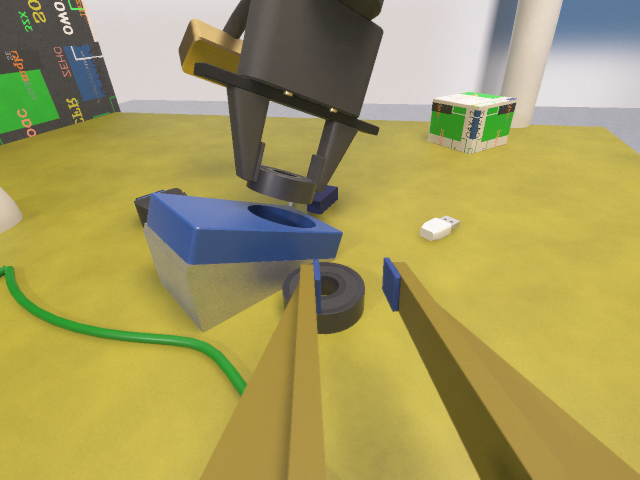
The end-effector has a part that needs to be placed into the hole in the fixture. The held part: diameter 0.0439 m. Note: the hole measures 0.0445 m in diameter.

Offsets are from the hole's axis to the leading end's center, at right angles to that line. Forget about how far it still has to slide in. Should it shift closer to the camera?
Yes

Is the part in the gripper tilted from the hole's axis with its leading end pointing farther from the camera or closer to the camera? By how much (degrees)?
closer, 1°

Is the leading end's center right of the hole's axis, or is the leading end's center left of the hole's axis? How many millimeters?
left, 5.1 mm

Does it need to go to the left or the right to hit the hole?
right
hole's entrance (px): x=282, y=215
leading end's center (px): x=279, y=193
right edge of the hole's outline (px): x=315, y=224
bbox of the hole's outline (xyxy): [247, 205, 315, 228]
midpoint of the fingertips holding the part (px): x=282, y=185
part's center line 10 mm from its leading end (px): x=283, y=178
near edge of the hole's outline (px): x=280, y=224
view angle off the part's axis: 82°
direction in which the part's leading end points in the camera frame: [-0.27, 0.92, 0.27]
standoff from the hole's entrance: 11.6 mm
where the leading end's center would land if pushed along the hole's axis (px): x=275, y=210
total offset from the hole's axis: 11.4 mm
